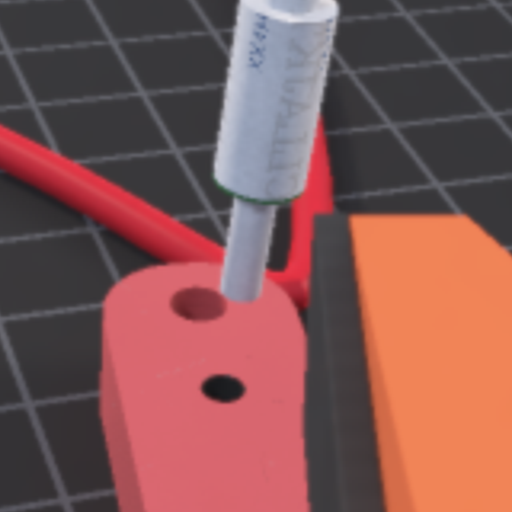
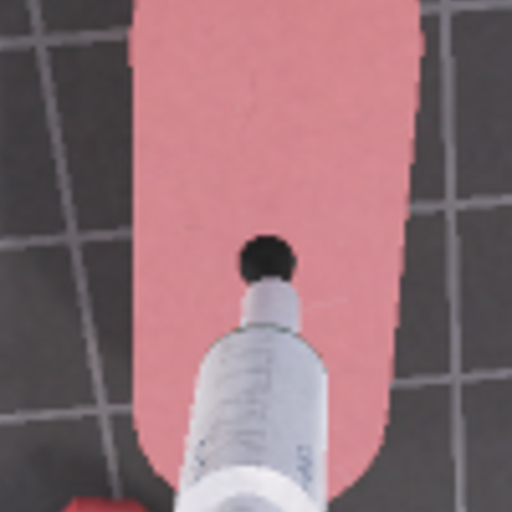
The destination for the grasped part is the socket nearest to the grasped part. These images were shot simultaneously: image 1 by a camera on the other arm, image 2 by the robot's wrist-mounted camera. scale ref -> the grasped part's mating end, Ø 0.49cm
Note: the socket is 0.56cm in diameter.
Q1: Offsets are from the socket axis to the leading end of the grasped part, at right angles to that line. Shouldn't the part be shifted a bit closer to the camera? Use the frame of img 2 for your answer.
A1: No
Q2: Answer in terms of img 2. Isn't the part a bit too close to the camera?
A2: Yes
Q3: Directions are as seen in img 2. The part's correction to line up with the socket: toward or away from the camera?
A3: Away
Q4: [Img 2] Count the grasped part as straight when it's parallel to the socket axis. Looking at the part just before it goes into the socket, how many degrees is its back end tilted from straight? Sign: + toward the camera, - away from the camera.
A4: -2°
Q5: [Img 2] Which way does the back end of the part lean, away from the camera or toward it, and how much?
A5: Away from the camera, 2 degrees.
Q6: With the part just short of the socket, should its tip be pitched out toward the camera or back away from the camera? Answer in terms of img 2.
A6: Back away from the camera
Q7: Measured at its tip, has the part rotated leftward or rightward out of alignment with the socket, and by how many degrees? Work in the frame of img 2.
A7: Rightward, 5°
